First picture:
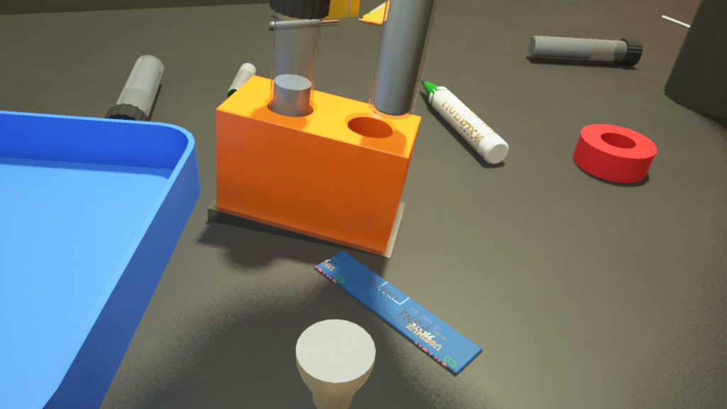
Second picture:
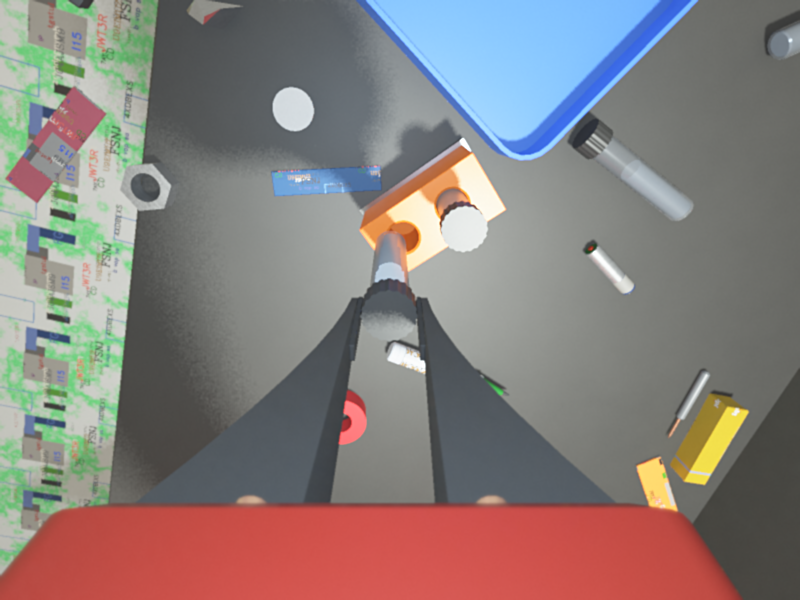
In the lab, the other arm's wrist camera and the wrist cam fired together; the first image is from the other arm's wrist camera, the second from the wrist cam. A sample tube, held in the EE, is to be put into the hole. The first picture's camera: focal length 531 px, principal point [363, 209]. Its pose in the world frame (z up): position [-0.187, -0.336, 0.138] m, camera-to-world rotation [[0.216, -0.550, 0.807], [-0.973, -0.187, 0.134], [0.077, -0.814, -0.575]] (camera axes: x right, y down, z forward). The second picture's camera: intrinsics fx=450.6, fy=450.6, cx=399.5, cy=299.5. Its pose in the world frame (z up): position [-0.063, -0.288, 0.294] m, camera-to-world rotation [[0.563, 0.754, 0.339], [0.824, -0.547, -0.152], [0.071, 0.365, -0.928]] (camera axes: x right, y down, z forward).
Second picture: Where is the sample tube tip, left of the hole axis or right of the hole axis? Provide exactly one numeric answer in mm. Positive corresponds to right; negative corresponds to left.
-7

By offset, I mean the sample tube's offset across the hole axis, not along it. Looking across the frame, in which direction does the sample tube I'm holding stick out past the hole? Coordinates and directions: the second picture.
To the left.

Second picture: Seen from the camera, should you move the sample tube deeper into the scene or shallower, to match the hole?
Shallower

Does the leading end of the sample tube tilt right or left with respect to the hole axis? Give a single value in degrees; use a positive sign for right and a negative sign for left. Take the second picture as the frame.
-1

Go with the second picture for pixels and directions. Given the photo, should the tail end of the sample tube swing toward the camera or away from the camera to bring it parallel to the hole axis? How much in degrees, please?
0°

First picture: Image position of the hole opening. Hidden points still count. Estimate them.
[370, 124]

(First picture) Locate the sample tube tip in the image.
[390, 109]

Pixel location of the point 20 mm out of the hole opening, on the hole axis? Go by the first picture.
[380, 76]

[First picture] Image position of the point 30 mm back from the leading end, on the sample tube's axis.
[406, 29]

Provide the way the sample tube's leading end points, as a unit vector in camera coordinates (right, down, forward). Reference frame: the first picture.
[-0.15, 0.80, 0.58]

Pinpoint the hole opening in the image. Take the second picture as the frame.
[403, 238]

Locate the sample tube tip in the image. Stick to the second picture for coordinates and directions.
[390, 245]

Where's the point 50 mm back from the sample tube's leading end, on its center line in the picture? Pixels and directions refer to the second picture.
[389, 278]

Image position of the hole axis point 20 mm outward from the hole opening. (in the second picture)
[403, 249]

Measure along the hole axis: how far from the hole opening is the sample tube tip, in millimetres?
9 mm

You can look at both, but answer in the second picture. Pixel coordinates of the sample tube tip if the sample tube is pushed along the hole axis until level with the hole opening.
[390, 240]

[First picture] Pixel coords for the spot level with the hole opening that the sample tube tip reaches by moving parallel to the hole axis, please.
[385, 132]
